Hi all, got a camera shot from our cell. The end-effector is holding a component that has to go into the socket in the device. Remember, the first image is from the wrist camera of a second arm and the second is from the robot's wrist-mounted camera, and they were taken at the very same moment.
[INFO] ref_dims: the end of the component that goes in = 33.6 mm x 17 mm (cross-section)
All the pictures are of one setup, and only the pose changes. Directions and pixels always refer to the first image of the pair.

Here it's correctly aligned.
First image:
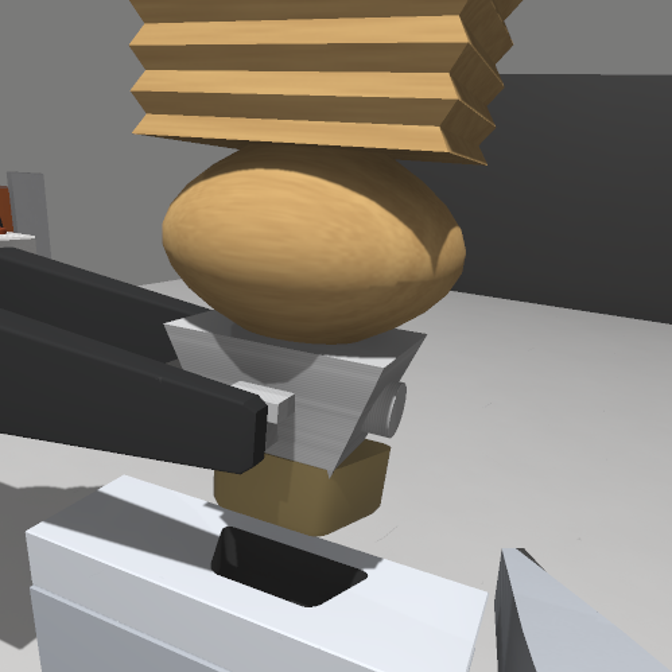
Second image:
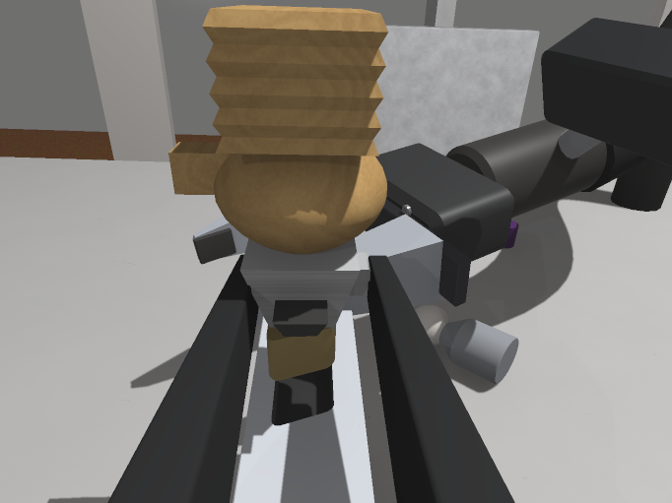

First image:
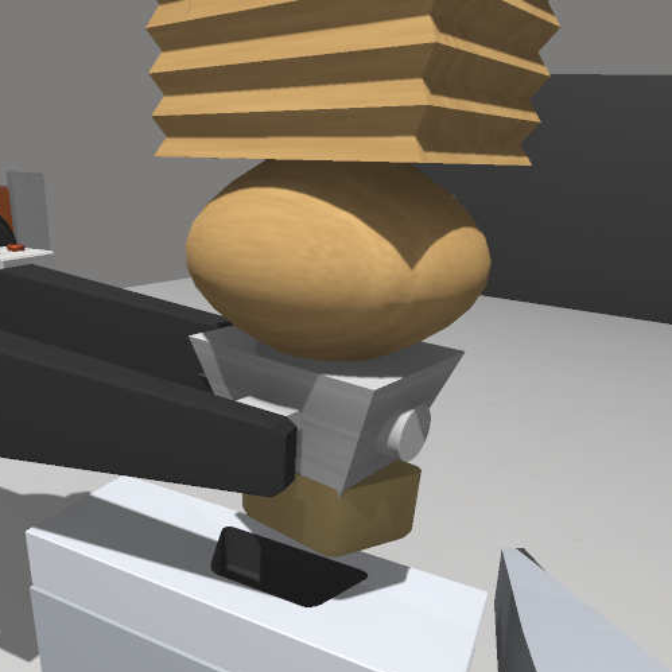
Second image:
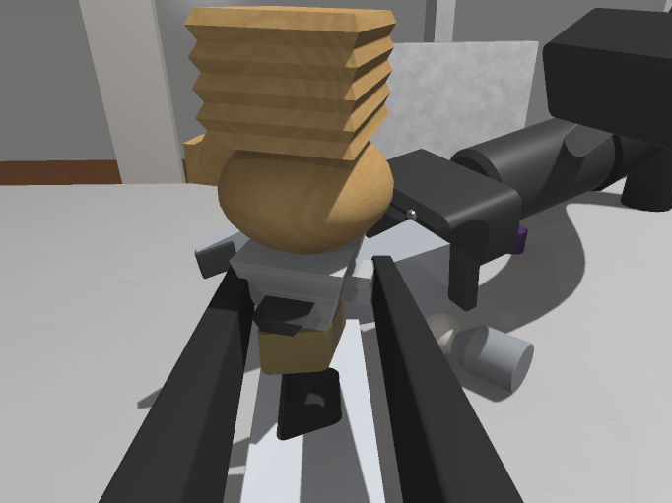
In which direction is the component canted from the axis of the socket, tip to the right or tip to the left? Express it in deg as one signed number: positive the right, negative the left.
3
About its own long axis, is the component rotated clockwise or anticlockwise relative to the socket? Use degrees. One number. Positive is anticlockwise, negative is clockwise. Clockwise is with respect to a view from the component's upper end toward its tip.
-16
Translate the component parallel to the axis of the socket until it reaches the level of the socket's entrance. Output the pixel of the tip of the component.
(305, 577)

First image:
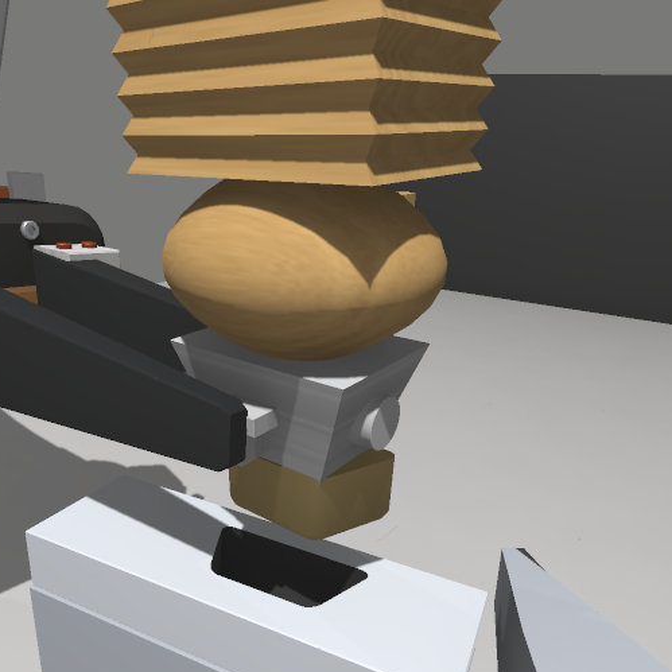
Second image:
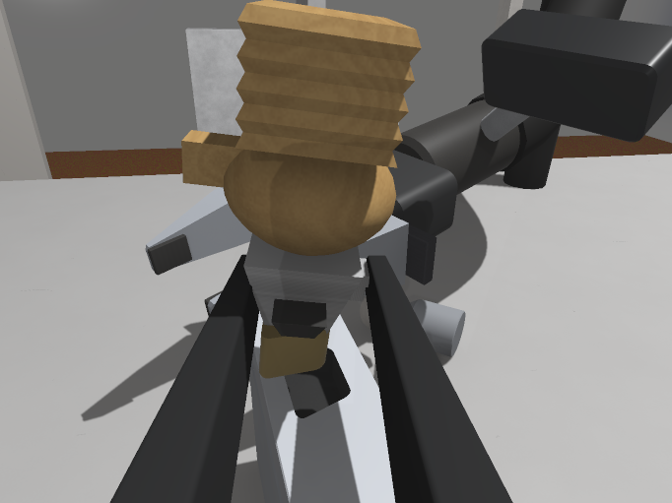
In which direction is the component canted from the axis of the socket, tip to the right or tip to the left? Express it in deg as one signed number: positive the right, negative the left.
5
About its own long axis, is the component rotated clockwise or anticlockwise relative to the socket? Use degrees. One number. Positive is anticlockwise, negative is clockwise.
-14
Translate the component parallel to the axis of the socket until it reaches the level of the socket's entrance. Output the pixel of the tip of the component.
(290, 554)

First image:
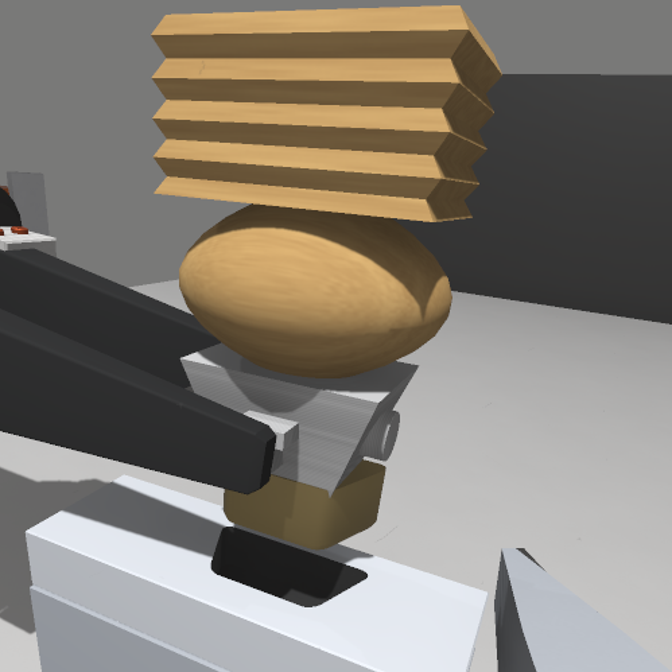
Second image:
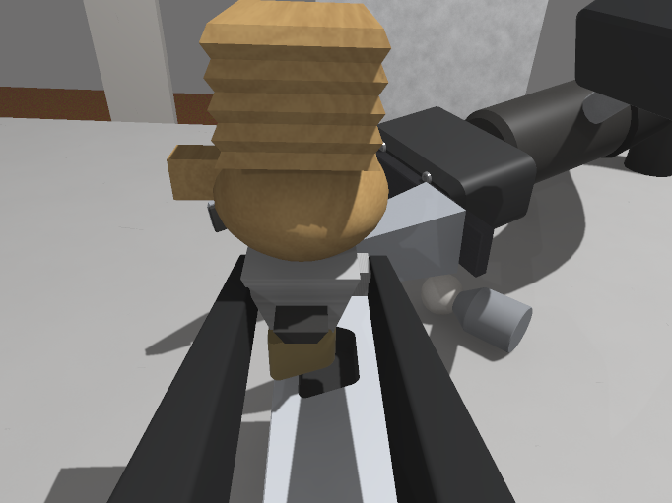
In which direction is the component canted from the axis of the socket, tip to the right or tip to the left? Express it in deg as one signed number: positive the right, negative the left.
0
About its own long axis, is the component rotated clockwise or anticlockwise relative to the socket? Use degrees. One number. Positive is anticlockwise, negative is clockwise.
0
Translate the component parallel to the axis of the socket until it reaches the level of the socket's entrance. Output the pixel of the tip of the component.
(285, 548)
